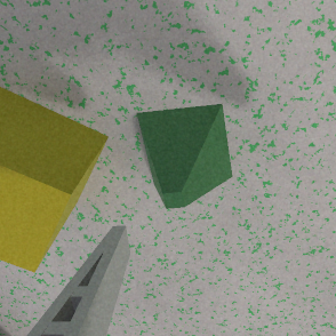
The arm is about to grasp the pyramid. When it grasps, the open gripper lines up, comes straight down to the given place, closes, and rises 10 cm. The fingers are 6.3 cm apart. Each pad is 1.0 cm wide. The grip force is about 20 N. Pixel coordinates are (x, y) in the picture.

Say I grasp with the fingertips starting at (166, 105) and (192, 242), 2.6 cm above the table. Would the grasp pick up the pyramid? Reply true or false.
true
